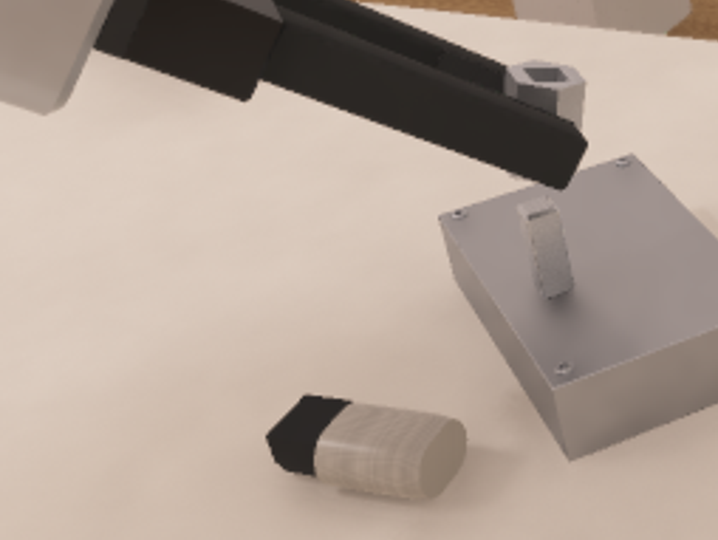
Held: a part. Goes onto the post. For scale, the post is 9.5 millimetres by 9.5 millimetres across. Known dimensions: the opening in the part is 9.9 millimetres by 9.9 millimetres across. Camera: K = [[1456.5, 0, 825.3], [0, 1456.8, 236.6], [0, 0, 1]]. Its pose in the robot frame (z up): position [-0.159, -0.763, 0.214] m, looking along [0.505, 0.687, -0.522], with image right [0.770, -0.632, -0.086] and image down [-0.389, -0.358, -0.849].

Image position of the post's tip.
[536, 205]
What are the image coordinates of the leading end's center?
[537, 168]
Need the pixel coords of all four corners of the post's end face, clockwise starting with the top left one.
[518, 203], [545, 195], [555, 206], [527, 215]
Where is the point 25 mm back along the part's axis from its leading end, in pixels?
[545, 81]
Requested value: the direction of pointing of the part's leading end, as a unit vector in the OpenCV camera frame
[-0.17, 0.89, 0.43]
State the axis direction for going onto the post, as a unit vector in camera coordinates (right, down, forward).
[0.09, 0.85, 0.52]
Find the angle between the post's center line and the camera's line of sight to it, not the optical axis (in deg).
62 degrees
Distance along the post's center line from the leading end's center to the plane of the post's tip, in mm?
11.8 mm
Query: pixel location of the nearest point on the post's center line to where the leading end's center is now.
[528, 167]
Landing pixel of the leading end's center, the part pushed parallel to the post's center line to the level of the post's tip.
[545, 206]
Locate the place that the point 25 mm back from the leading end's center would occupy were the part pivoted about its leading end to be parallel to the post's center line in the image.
[519, 84]
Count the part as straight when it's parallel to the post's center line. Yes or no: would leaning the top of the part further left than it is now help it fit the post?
yes
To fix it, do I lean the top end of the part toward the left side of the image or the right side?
Left side
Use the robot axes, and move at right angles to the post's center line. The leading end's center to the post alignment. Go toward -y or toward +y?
+y
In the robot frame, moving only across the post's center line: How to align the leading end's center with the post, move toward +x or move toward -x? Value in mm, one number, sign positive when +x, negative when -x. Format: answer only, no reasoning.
-1.5
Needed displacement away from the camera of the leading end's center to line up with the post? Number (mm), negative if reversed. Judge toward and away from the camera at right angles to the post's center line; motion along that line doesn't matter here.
1.6
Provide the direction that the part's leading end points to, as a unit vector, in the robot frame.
[-0.26, 0.08, -0.96]
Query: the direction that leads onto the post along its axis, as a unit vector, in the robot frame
[0.00, 0.00, -1.00]
